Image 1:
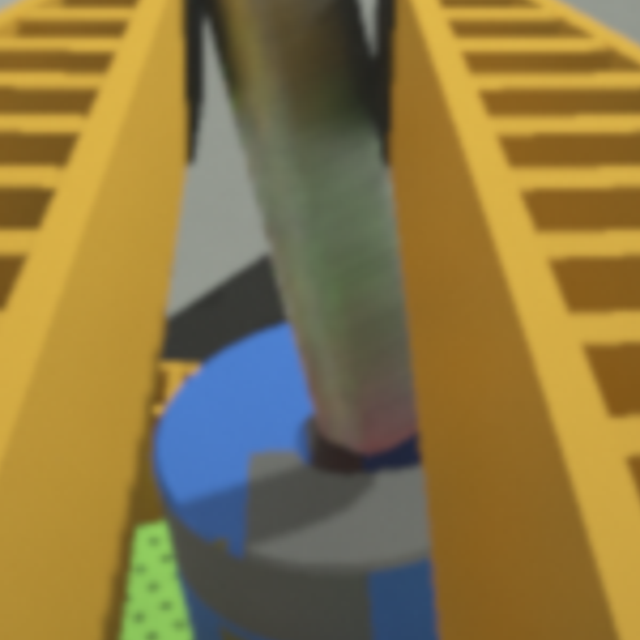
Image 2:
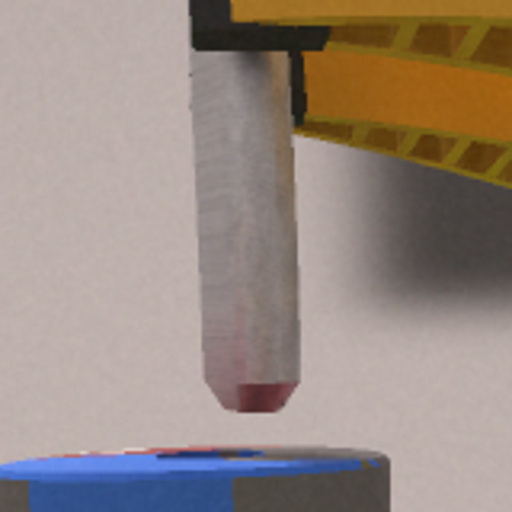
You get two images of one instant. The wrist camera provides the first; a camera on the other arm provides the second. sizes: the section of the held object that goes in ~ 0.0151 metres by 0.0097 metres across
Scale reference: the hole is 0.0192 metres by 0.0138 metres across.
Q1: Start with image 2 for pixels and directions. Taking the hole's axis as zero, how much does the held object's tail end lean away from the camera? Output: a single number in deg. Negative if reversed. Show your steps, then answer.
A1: Leading end at [252, 409]
30 mm back along its center line: [243, 176]
If it were straight, that would be at [242, 181]
The difference has a component of 6.6 px nearer to the camera
At about 1.87 px/mm, that's 6.6 / 1.87 = 3.5 mm
Its tail end leans asin(3.5 / 30) = 7° that way, so its leading end points further from the camera
=> -7
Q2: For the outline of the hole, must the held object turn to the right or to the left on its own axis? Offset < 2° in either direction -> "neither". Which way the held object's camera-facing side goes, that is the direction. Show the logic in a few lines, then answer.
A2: Across its leading end, its midline runs from [232, 411] to [271, 407]
Matched to the hole, that would run from [229, 409] to [274, 408]
So it's rolled about 27° to the right
=> left
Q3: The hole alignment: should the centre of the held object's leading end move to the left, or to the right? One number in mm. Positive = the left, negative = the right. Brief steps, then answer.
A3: Leading end at [252, 409], hole at [209, 454]
Gap along the axis ≈ 5.6 mm
Pushed straight in, it lands at [253, 452]
Its miss has a component of 43.5 px to the right
Scale that way ≈ 7.81 px/mm
Offset = 43.5 / 7.81 = 5.6 mm
=> 5.6
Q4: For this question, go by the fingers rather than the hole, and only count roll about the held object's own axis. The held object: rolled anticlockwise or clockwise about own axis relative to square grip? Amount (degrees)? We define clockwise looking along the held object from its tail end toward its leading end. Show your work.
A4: Across its leading end, its midline runs from [232, 411] to [271, 407]
Square in the fingers, that would run from [229, 409] to [274, 408]
So it's rolled about 27° anticlockwise
=> 27° anticlockwise
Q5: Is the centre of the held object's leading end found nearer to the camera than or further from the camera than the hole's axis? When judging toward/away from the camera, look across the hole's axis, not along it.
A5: further
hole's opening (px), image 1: [372, 434]
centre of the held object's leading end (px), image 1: [385, 429]
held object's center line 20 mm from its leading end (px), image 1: [353, 294]
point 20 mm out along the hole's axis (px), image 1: [362, 304]
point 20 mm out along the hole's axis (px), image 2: [204, 298]
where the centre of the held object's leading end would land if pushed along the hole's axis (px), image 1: [387, 464]
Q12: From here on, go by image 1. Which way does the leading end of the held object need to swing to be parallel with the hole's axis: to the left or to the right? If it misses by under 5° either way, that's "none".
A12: left
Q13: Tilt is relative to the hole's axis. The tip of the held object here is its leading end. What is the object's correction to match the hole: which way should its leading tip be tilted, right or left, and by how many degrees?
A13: Left, 7 degrees
